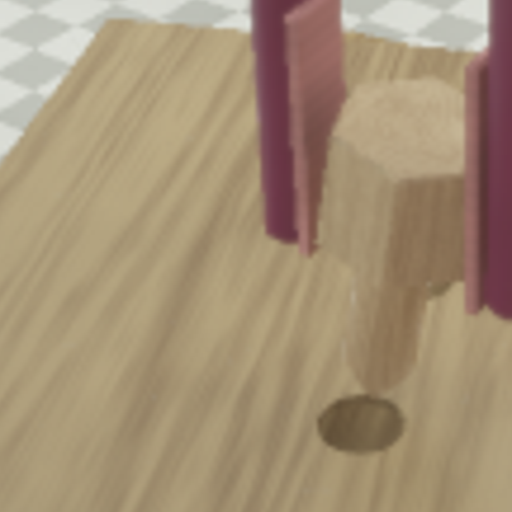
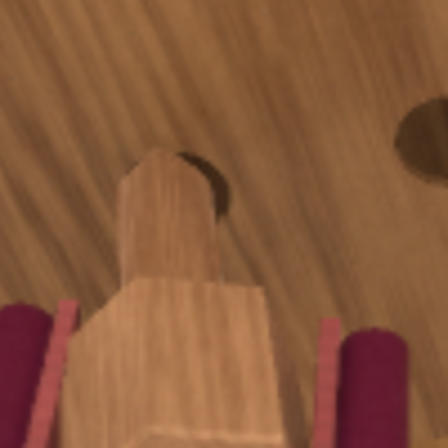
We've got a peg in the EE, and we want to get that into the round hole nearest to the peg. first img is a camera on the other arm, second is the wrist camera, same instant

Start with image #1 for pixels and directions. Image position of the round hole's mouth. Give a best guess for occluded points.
(361, 424)
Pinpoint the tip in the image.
(374, 387)
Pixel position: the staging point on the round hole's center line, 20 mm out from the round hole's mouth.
(357, 306)
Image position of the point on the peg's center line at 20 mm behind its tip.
(392, 282)
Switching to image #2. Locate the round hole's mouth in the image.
(176, 194)
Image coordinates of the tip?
(160, 160)
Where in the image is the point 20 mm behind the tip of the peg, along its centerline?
(172, 291)
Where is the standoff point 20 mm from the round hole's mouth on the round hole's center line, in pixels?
(154, 321)
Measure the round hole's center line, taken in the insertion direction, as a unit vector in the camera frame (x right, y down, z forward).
[0.09, -0.73, 0.67]
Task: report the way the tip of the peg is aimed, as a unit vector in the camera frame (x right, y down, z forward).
[-0.09, -0.75, 0.65]
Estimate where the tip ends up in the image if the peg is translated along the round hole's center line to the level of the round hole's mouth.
(162, 151)
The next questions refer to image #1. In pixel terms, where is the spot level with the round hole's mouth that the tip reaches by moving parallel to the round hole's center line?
(374, 396)
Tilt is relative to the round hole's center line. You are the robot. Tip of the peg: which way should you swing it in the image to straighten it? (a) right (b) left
a
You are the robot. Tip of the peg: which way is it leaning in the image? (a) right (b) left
b
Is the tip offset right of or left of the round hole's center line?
right
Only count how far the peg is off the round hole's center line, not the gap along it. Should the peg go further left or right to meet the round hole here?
left
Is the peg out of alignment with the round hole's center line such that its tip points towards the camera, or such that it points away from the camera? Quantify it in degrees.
6.7° away
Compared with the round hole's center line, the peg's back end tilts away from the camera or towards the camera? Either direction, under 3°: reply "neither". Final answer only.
towards
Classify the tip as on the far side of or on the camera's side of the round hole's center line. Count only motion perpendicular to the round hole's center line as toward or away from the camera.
far side
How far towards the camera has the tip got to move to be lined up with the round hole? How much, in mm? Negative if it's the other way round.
5.7
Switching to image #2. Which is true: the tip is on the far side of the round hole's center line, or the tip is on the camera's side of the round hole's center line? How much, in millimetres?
5.5 mm to the camera's side
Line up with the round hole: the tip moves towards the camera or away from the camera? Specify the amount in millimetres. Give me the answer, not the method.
5.5 mm away
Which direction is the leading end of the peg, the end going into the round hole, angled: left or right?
left
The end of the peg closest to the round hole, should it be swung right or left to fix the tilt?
It should be swung right.
